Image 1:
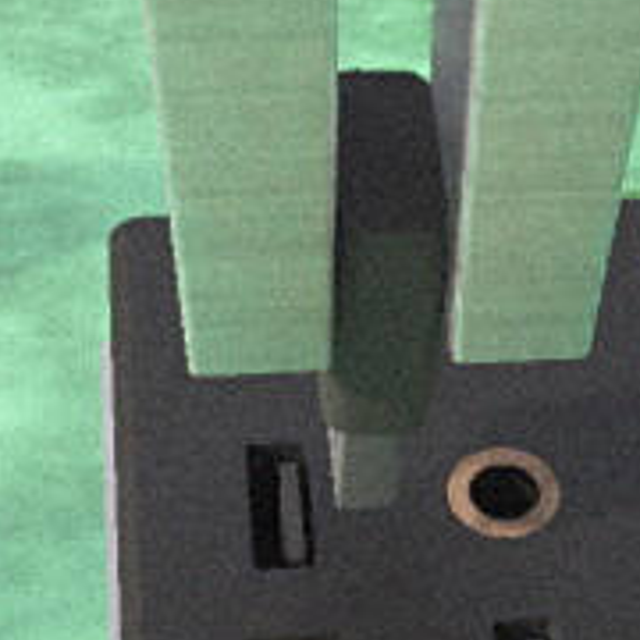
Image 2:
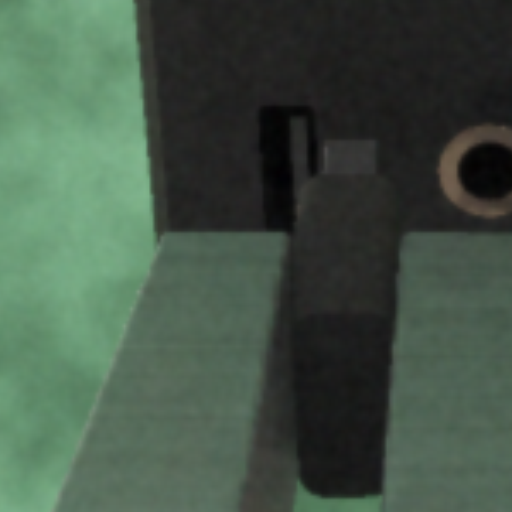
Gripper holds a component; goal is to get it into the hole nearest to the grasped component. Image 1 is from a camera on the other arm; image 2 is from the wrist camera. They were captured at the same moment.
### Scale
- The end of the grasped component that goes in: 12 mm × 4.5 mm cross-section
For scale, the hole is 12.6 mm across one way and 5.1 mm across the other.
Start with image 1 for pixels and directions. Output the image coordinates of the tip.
[359, 448]

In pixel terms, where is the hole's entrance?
[280, 505]

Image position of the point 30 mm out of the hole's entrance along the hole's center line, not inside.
[278, 251]

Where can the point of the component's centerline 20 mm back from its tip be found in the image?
[375, 277]

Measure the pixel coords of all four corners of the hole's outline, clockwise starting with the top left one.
[244, 445], [307, 441], [318, 567], [253, 571]

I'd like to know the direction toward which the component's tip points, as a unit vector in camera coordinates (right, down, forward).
[-0.17, 0.62, 0.76]

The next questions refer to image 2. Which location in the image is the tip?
[353, 201]

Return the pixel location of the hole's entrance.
[289, 170]

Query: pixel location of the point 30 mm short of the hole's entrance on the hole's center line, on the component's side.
[256, 341]

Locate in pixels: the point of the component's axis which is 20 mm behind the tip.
[349, 316]

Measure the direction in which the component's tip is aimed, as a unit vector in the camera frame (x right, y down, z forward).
[-0.05, -0.50, 0.87]

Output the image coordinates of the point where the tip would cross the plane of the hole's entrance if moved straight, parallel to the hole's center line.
[357, 168]

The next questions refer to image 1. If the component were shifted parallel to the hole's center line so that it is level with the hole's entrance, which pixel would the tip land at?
[357, 498]

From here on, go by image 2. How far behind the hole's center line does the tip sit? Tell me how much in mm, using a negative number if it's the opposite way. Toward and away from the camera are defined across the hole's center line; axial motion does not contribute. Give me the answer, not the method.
-1.3

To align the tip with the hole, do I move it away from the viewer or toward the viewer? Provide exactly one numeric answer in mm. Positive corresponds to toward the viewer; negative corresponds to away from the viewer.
-1.3

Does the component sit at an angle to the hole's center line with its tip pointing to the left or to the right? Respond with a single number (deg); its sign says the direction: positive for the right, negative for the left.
-2

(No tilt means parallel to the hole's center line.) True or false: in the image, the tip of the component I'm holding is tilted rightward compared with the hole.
False

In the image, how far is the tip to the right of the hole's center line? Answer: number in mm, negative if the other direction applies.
6.0

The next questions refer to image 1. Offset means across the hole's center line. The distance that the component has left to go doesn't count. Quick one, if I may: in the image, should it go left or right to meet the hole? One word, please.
left

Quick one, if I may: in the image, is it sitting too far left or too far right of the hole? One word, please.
right

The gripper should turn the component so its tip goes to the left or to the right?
So the tip goes to the right.

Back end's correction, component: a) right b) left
b
